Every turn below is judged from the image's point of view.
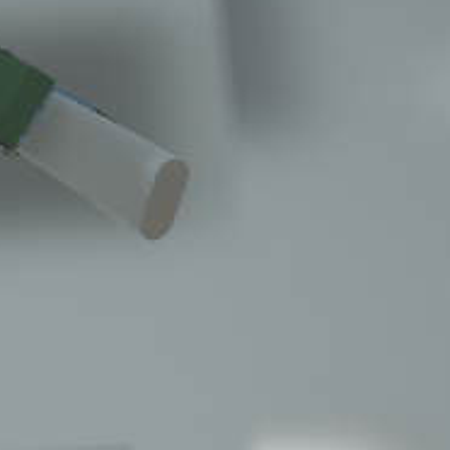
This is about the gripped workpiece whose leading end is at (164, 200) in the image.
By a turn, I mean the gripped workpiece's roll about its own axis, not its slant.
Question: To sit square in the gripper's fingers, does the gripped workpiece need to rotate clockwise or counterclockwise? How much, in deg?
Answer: Clockwise, 19°
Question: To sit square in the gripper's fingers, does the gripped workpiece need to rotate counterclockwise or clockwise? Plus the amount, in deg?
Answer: Clockwise, 19°
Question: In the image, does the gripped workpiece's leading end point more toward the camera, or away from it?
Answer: Toward
